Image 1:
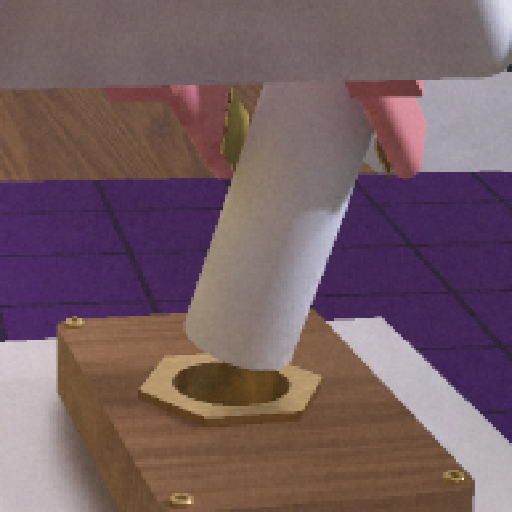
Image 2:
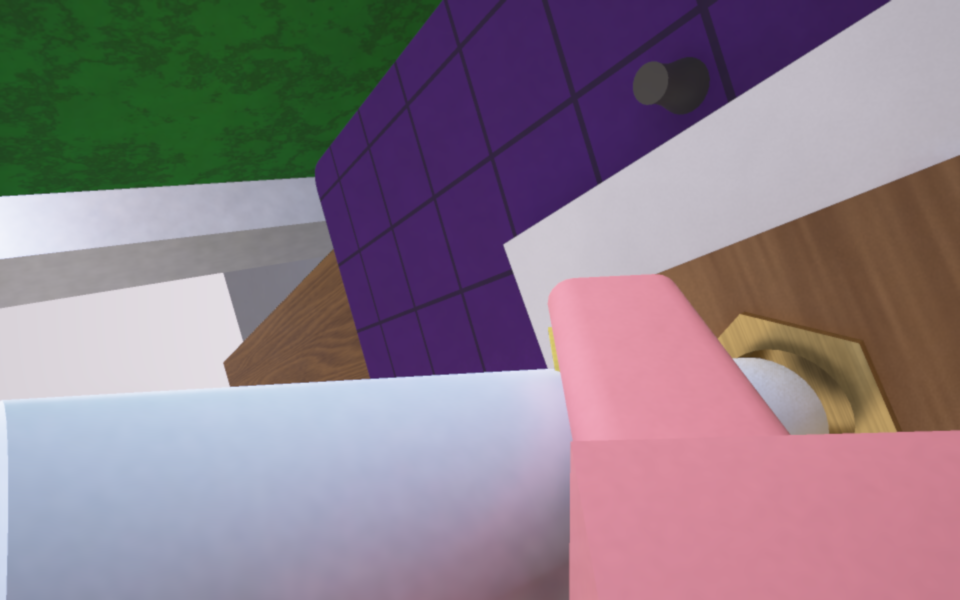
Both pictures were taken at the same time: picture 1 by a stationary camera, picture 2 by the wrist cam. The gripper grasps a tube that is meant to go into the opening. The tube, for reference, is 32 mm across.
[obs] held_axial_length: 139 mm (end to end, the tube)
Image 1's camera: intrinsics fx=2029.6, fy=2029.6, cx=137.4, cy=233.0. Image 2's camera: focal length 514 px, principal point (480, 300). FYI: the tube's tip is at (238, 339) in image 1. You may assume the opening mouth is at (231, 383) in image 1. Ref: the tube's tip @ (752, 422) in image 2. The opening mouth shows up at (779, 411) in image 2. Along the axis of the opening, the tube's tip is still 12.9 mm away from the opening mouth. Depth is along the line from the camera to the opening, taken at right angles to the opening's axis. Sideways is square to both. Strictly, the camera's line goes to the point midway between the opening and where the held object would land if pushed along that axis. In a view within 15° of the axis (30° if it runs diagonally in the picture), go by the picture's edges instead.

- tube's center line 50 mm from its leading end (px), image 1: (292, 184)
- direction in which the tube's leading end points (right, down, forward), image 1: [-0.27, 0.87, 0.42]
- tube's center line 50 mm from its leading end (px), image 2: (660, 452)
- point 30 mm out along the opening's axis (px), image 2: (723, 455)
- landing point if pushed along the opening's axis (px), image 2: (775, 405)
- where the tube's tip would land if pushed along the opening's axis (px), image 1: (236, 382)

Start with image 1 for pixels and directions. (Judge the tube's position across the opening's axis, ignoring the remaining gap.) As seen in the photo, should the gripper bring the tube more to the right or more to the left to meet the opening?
It should bring it more to the left.

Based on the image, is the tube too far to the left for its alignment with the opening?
No

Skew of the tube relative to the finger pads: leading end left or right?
left

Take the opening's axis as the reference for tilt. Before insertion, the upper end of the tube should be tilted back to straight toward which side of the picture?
Left

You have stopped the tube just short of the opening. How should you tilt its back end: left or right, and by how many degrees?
Left, 15°

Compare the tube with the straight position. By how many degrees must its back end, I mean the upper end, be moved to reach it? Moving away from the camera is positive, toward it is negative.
+7°

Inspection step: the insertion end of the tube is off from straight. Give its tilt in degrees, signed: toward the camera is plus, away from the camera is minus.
-7°
